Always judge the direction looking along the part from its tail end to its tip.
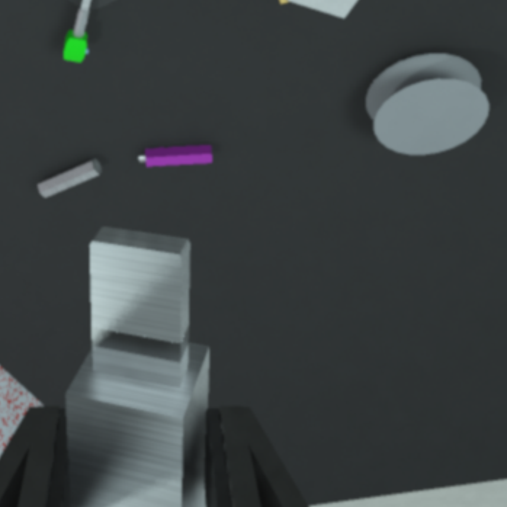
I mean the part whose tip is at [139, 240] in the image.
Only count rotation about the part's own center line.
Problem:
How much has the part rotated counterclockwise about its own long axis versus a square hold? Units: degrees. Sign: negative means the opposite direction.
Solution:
17
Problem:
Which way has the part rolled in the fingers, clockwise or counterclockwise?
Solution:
counterclockwise
